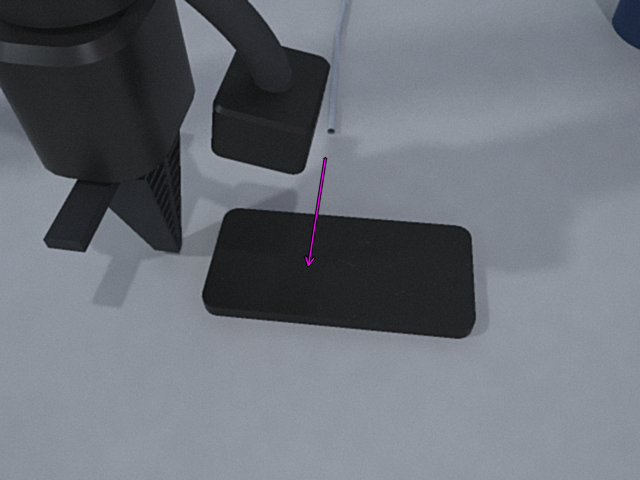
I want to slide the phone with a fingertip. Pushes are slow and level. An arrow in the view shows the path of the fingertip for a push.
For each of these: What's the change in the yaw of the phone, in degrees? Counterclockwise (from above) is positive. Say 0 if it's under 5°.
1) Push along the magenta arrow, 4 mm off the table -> 18
